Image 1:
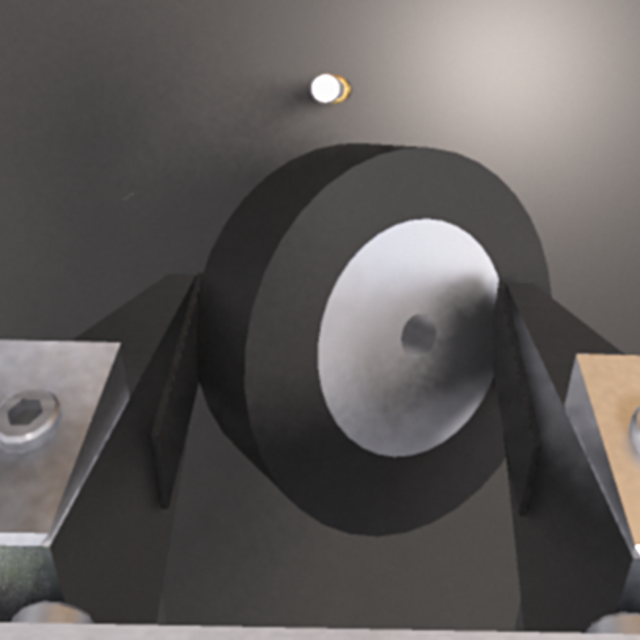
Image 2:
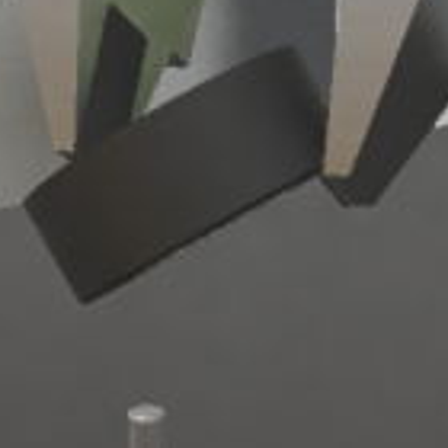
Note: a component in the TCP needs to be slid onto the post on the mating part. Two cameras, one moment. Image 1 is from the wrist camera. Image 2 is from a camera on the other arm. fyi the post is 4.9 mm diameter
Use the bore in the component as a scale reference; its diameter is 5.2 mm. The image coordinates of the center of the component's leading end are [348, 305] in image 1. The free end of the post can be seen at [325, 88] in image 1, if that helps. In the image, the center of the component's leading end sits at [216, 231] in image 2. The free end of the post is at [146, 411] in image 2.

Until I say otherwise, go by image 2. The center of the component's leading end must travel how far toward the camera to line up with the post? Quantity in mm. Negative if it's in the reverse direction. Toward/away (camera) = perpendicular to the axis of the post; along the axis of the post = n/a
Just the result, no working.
29

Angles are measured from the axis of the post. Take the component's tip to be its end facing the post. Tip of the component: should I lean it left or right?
Left.

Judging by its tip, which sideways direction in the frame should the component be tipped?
Left

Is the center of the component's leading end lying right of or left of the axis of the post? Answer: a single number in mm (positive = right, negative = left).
10

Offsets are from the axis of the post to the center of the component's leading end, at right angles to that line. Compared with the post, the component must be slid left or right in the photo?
Left

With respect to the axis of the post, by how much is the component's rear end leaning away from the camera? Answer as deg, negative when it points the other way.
14
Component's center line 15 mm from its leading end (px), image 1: [412, 332]
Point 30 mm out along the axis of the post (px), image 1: [315, 87]
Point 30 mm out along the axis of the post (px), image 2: [139, 172]
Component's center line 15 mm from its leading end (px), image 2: [165, 137]
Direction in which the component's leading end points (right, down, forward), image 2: [0.48, 0.86, 0.19]
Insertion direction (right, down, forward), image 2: [-0.01, 0.91, 0.41]
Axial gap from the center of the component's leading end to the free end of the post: 17 mm
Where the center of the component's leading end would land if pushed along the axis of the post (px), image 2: [216, 342]
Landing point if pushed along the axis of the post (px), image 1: [349, 275]
